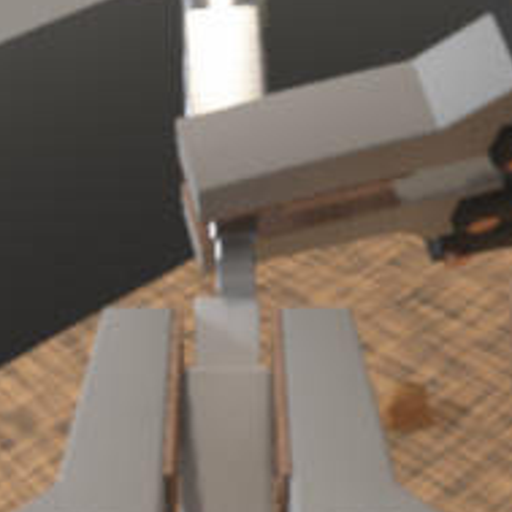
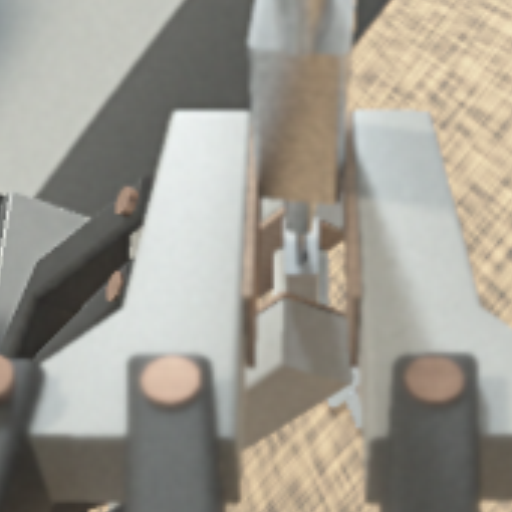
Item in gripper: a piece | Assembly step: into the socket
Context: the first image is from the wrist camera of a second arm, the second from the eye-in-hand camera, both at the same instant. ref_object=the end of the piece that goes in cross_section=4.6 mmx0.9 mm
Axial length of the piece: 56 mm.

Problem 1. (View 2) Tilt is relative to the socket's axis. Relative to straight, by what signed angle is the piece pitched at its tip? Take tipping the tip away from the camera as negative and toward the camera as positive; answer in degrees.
+2°
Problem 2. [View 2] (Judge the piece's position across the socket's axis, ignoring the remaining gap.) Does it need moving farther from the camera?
Yes.
